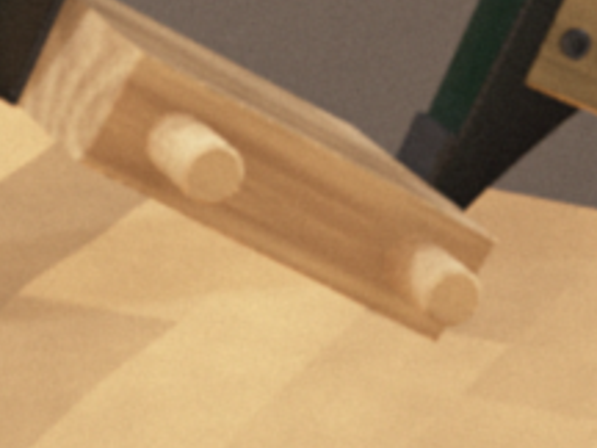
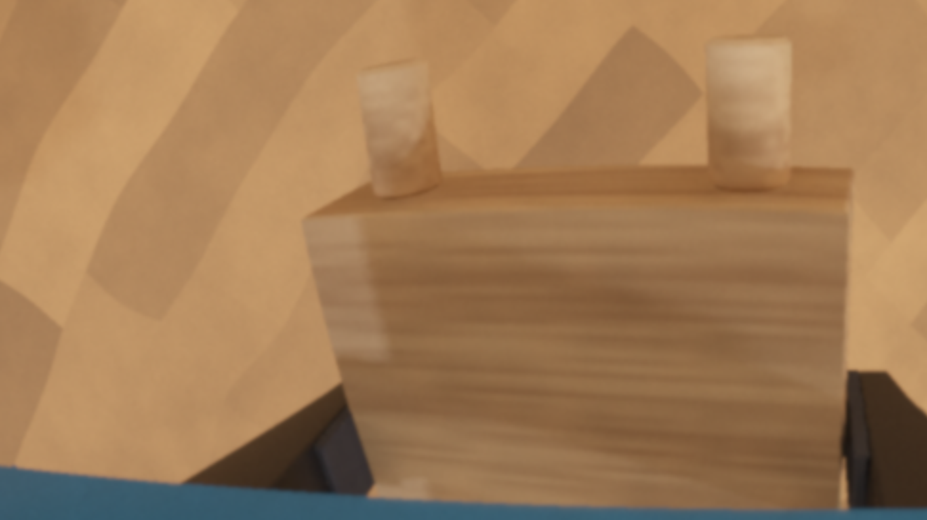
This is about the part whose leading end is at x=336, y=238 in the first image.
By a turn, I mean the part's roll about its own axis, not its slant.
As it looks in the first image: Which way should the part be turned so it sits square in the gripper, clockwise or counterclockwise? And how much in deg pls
Counterclockwise, 5°
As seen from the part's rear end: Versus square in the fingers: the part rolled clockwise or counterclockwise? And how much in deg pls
Counterclockwise, 5°
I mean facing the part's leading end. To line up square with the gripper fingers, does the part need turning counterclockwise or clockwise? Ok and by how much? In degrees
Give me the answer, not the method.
Counterclockwise, 5°
